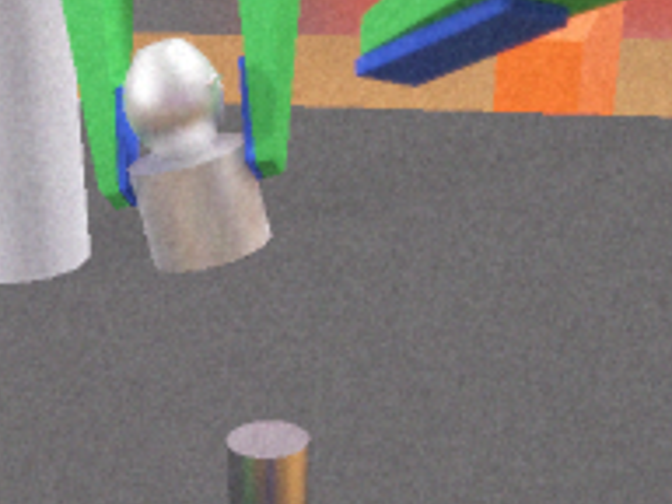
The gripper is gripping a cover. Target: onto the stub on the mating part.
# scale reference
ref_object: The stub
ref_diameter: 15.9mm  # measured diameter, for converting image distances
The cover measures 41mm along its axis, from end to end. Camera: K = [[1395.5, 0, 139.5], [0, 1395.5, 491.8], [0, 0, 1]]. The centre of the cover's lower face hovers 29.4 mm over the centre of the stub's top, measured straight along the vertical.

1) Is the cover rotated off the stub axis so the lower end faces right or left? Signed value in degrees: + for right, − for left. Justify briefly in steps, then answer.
Lower end at (212, 250)
30 mm back along its center line: (174, 102)
If it were straight, that would be at (207, 98)
The difference has a component of 33.4 px left
At about 5.29 px/mm, that's 33.4 / 5.29 = 6.3 mm
Its tail end leans asin(6.3 / 30) = 12° that way, so its lower end points right
Final answer: 12
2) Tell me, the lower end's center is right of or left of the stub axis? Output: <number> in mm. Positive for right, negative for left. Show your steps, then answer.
Lower end at (212, 250), stub at (267, 439)
Gap along the axis ≈ 29.4 mm
Pushed straight on, it lands at (217, 385)
Its miss has a component of 48.3 px left
Scale that way ≈ 5.0 px/mm
Offset = 48.3 / 5.0 = 9.7 mm
Final answer: -9.7
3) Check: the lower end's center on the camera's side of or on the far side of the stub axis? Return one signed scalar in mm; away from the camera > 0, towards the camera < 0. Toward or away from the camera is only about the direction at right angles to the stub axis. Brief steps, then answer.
Lower end at (212, 250), stub at (267, 439)
Gap along the axis ≈ 29.4 mm
Pushed straight on, it lands at (217, 385)
Its miss has a component of 55.0 px away from the camera
Scale that way ≈ 2.13 px/mm
Offset = 55.0 / 2.13 = 25.8 mm
Final answer: 25.8
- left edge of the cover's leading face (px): (155, 265)
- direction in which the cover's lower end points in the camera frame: [0.27, 0.87, 0.42]
